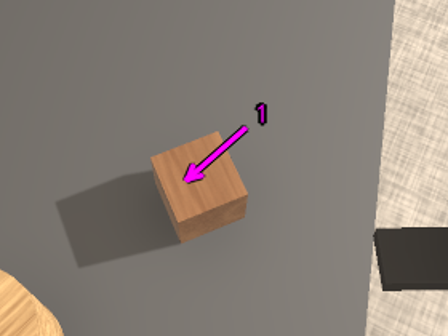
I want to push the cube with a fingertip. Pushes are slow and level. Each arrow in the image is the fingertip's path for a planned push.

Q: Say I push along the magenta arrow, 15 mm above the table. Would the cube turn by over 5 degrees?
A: Yes
